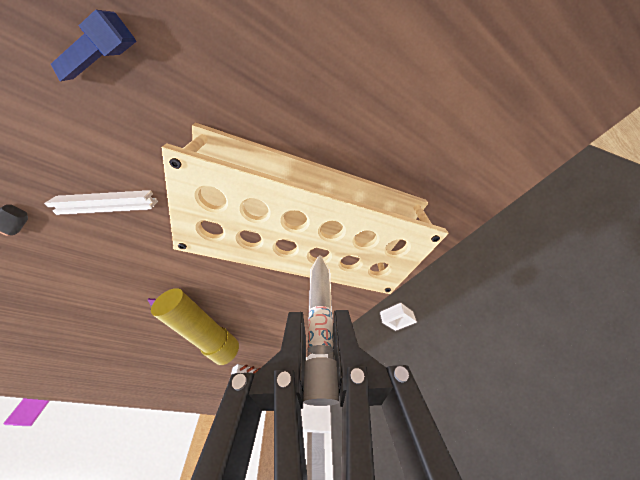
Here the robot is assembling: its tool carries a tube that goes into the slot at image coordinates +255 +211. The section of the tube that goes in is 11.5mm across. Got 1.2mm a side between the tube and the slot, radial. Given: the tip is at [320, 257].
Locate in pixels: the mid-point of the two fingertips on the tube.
[318, 324]
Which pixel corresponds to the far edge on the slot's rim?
[255, 221]
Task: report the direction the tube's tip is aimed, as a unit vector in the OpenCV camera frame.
[0.00, -0.70, 0.71]
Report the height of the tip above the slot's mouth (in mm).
4.8
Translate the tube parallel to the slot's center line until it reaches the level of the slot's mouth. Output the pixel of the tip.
[320, 251]
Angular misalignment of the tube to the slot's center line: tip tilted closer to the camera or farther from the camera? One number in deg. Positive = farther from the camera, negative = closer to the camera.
-2
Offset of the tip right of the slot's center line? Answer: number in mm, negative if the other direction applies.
39.9
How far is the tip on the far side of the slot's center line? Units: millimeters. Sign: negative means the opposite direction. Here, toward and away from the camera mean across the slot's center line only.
24.2
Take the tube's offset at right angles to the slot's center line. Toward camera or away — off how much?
24.2 mm away from the camera.
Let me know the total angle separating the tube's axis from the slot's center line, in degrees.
2
